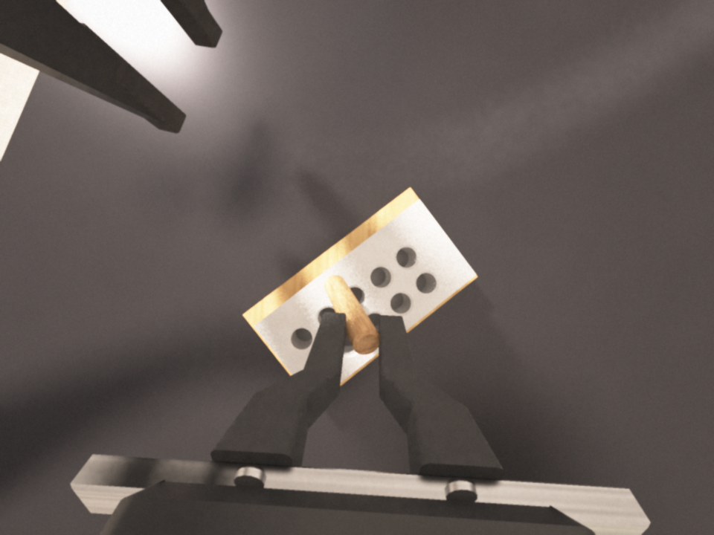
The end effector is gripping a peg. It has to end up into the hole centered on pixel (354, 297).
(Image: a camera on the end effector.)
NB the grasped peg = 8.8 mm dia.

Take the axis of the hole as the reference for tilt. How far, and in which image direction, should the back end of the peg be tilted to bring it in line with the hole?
14° to the left

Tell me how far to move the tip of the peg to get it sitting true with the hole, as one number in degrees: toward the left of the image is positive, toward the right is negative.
-14°

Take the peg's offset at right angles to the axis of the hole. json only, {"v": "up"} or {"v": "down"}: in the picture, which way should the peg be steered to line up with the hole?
{"v": "down"}

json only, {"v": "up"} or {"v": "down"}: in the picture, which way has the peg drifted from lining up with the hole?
{"v": "up"}

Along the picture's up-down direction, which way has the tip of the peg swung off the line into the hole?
Upward

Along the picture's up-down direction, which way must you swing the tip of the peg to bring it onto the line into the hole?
Downward

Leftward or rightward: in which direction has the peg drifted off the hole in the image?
Leftward
